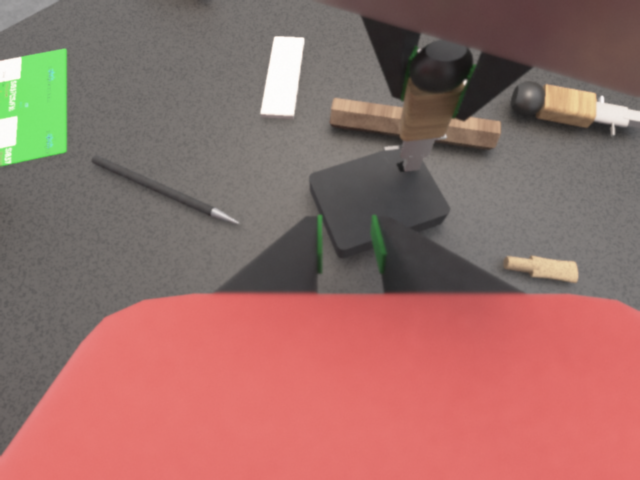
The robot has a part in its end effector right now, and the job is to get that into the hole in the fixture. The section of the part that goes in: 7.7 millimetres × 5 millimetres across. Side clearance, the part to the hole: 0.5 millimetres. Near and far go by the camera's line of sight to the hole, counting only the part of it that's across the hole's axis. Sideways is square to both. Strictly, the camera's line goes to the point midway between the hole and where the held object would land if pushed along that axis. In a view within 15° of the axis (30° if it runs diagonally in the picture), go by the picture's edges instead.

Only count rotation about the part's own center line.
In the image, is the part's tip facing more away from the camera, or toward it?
away

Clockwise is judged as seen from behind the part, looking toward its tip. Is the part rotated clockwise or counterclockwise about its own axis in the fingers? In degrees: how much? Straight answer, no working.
31 degrees counterclockwise
